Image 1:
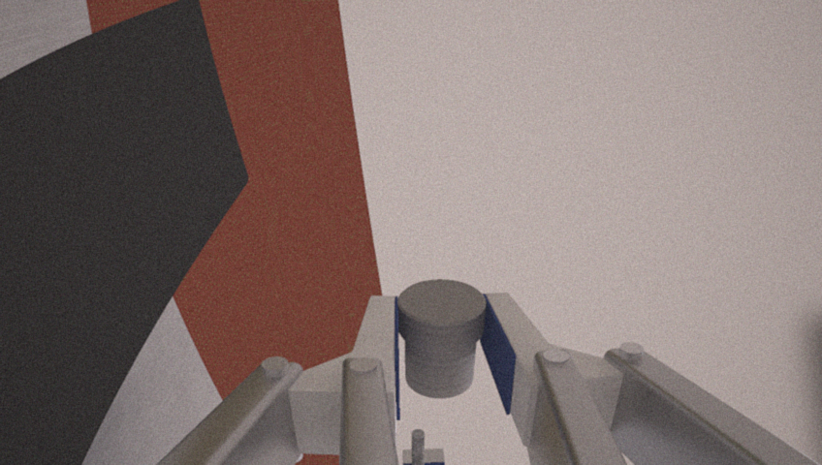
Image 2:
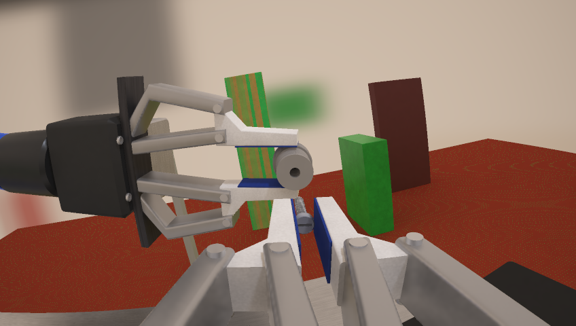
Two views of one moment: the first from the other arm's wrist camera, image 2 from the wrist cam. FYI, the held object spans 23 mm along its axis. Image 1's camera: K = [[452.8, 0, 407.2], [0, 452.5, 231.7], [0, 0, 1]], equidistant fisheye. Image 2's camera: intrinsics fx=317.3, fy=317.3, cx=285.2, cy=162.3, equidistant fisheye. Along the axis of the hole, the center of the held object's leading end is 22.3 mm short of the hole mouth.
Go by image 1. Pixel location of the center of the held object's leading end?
[418, 433]
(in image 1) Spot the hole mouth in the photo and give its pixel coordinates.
[439, 375]
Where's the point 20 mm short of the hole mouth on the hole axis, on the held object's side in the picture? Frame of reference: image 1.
[437, 426]
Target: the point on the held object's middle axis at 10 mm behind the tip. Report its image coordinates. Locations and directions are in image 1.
[418, 454]
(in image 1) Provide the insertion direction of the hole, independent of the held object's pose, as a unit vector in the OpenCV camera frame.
[-0.01, -0.93, -0.37]
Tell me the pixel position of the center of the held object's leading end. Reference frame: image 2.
[298, 200]
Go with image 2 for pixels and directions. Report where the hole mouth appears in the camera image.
[295, 172]
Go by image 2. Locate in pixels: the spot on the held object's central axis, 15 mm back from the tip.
[302, 215]
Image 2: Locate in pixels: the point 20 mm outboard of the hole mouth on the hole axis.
[298, 186]
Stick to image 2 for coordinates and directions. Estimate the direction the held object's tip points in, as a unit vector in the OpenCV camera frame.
[-0.05, -0.26, 0.96]
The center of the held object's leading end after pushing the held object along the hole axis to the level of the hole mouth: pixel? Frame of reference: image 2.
[294, 183]
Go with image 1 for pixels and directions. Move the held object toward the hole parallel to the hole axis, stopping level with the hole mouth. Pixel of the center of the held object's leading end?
[418, 376]
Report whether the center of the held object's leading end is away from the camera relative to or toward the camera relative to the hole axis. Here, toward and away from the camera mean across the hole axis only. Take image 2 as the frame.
away
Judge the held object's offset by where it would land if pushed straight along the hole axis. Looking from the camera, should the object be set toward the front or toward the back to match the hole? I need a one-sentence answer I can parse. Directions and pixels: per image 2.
It should be set toward the front.
